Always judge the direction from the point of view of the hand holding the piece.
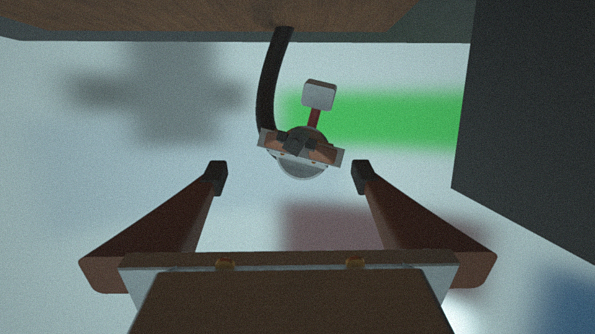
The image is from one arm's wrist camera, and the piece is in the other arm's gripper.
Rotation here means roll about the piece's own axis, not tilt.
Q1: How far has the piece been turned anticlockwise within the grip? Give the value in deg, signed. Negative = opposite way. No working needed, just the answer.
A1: +17
